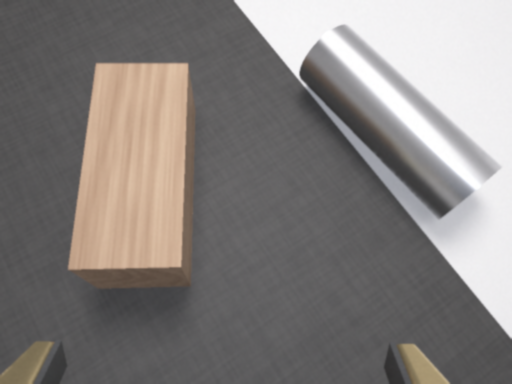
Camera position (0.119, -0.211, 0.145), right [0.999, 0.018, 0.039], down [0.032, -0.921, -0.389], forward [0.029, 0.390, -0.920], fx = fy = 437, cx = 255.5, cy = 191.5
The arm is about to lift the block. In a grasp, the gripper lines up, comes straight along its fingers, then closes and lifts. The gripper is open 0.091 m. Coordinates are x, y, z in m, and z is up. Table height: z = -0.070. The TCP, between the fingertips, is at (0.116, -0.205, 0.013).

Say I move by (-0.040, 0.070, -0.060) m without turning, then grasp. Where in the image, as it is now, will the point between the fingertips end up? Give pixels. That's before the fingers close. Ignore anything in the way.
(151, 200)

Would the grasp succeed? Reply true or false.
true

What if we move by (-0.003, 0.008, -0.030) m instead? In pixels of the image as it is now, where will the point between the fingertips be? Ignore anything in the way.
(223, 333)

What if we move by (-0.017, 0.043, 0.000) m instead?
(179, 209)
